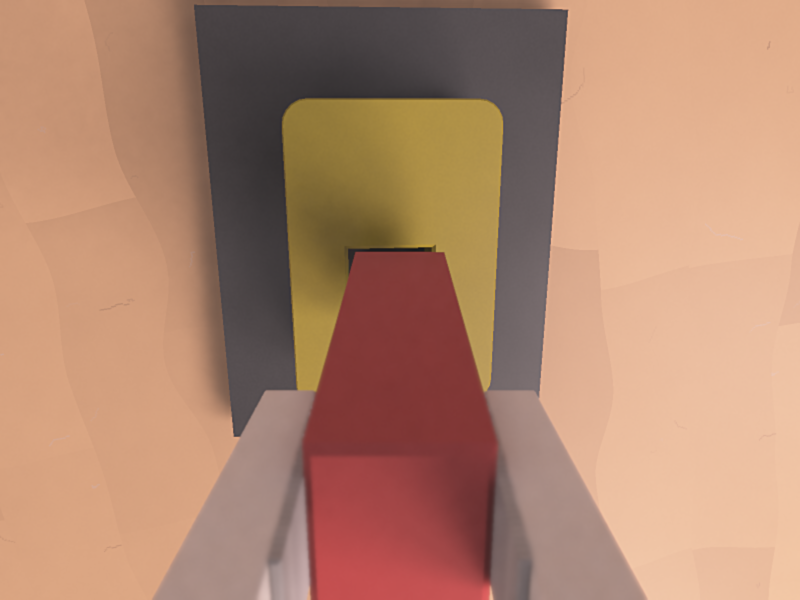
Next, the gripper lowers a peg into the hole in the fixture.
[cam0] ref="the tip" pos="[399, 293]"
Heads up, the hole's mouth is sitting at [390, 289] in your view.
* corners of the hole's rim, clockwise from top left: [348, 249], [432, 247], [431, 326], [350, 329]
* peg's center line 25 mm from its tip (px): [399, 323]
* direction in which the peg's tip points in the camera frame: [0.00, -0.31, 0.95]
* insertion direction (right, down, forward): [-0.09, -0.30, 0.95]
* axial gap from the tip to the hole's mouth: 9.4 mm
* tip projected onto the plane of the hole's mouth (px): [397, 283]
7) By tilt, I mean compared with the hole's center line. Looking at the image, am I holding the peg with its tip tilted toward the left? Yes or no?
No
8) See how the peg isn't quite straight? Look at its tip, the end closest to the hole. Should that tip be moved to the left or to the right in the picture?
Left
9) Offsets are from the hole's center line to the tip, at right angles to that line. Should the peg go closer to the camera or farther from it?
Farther
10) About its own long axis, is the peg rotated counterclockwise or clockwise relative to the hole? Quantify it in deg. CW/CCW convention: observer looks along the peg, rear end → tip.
0°
